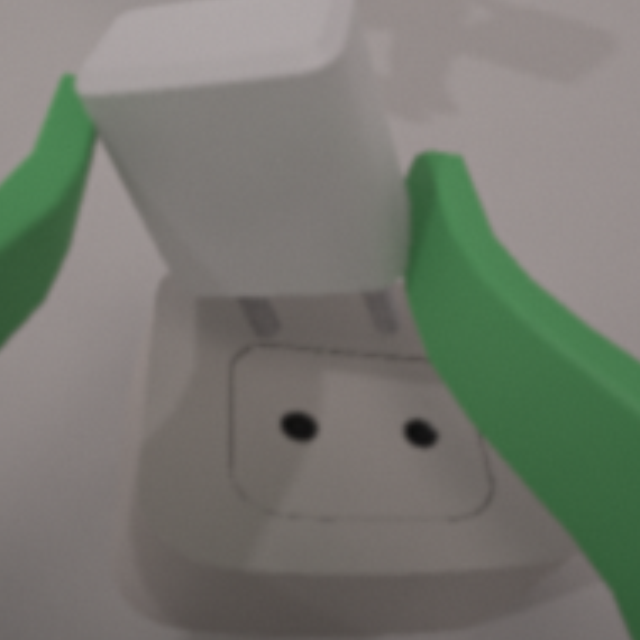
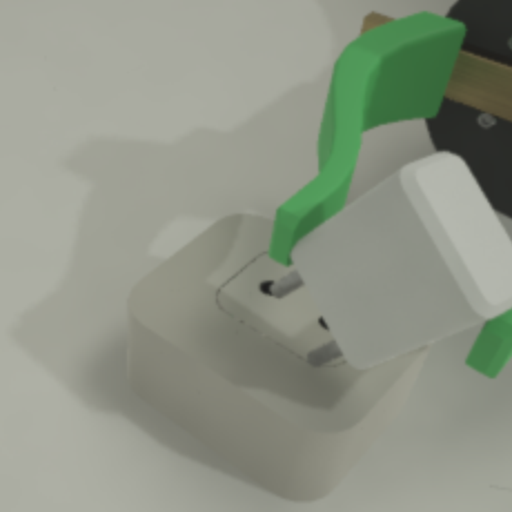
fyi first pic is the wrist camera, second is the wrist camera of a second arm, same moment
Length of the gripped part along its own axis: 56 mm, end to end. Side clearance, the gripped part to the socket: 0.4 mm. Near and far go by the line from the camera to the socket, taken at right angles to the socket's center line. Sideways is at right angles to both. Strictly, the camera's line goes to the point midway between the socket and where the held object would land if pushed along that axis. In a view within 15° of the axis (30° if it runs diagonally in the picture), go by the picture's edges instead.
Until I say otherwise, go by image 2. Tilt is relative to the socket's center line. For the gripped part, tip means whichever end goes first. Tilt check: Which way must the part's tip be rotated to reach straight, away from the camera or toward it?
The tip must be rotated 14.1° toward the camera.
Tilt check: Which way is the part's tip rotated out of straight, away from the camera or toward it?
The tip is rotated 14.1° away from the camera.
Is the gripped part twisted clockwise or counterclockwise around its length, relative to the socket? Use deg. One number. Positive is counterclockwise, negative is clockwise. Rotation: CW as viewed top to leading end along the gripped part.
-13.9
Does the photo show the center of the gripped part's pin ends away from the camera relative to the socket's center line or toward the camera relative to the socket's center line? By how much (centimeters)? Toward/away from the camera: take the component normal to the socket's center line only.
Toward, 1.5 cm
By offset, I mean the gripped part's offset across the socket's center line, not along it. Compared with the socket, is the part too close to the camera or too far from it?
Too close
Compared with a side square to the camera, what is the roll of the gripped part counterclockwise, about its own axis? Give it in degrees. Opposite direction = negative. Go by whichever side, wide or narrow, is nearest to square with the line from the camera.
-2.3
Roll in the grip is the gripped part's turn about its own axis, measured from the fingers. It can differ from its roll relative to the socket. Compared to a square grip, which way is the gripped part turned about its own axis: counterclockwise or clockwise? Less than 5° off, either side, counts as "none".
Clockwise
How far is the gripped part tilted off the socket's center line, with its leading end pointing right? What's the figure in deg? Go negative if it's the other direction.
-28.5
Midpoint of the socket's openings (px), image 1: (361, 431)
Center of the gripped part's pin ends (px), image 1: (327, 328)
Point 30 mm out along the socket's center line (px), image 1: (440, 308)
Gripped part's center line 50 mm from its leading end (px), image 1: (223, 69)
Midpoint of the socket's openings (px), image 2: (299, 304)
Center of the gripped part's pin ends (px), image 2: (295, 325)
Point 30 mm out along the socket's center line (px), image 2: (321, 216)
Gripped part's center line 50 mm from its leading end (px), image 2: (449, 241)
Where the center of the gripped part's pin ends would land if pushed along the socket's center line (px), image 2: (289, 345)
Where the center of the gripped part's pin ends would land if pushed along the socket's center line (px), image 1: (312, 357)
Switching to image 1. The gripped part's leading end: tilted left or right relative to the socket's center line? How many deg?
Right, 27.2°
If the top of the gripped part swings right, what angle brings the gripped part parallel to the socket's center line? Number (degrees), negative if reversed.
27.2
